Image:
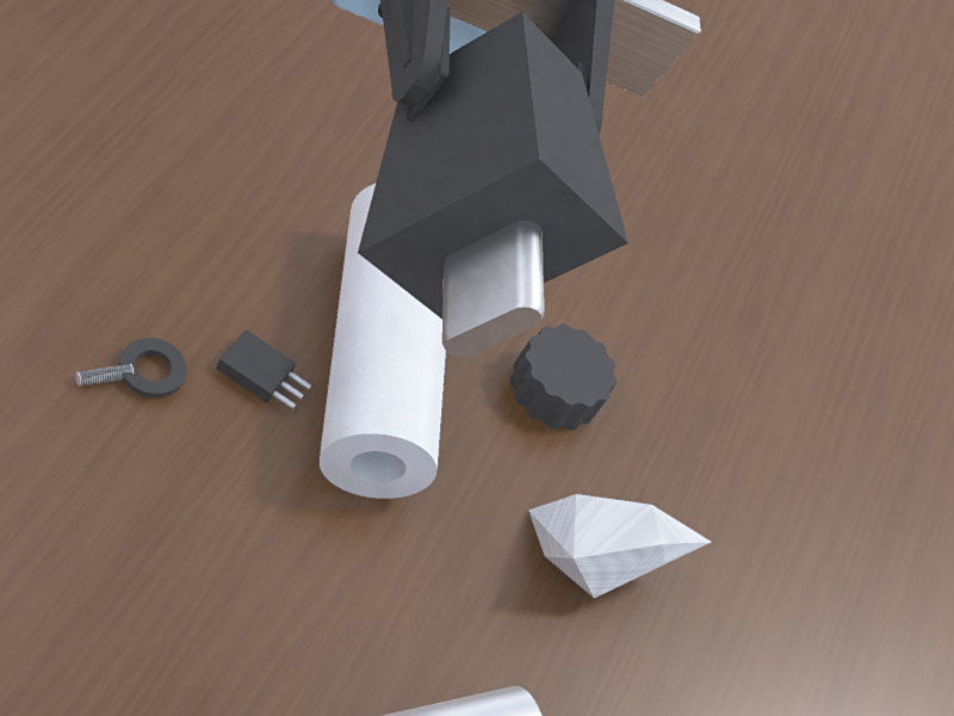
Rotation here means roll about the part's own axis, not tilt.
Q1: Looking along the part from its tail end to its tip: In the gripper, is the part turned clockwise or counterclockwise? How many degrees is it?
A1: 24° counterclockwise
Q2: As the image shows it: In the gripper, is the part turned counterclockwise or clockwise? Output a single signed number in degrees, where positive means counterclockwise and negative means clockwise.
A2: -24
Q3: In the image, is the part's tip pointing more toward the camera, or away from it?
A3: toward
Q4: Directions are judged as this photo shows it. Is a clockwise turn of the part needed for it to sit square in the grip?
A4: no
